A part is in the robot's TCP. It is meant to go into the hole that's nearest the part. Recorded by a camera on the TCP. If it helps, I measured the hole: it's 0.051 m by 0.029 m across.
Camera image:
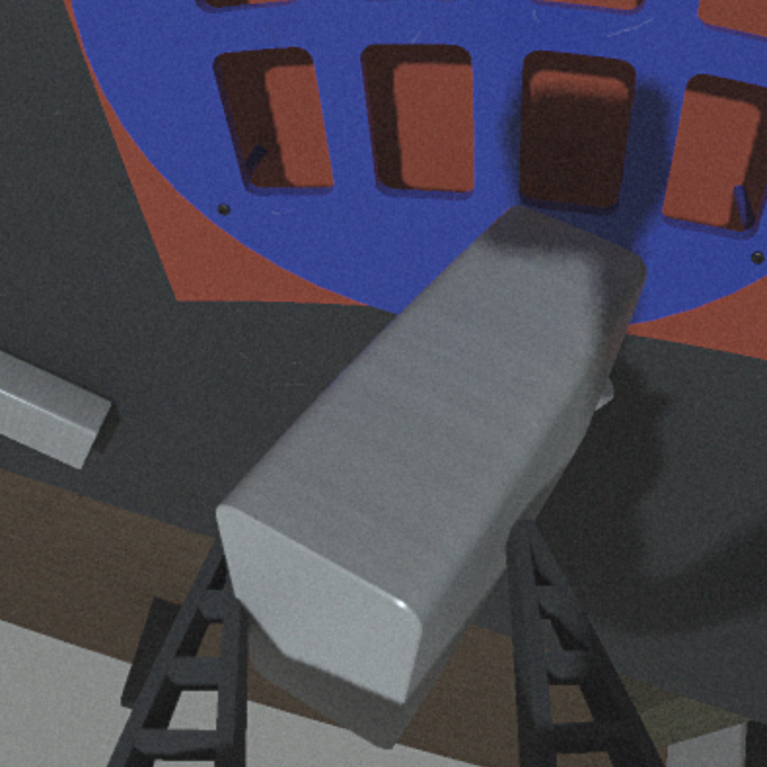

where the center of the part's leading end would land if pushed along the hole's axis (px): (560, 133)
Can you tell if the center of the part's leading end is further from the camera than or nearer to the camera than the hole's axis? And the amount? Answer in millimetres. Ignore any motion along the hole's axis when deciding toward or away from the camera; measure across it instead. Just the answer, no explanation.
1 mm nearer
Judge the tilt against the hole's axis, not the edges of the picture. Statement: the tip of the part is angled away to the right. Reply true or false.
true
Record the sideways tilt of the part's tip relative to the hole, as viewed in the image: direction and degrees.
Right, 19.2°
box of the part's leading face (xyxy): [468, 198, 653, 446]
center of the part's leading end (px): (549, 333)
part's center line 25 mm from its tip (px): (493, 409)
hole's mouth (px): (574, 137)
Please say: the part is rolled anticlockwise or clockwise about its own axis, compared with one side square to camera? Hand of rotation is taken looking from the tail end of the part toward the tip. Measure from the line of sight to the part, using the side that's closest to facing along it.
anticlockwise
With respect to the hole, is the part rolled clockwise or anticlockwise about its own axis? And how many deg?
6.7 degrees clockwise
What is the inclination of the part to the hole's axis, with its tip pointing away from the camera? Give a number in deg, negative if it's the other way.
7.6
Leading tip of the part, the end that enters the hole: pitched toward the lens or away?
Away
